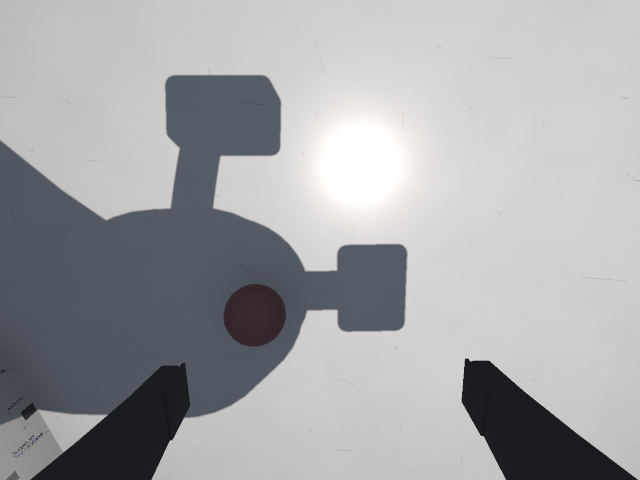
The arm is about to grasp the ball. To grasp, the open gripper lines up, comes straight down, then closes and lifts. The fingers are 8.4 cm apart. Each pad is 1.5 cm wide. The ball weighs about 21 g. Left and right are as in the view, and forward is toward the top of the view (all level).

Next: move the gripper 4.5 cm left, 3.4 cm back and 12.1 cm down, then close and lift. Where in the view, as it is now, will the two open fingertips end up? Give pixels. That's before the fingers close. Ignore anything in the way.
(189, 315) and (317, 313)

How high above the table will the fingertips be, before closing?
2.4 cm

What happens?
It's held firmly, and lifts cleanly.
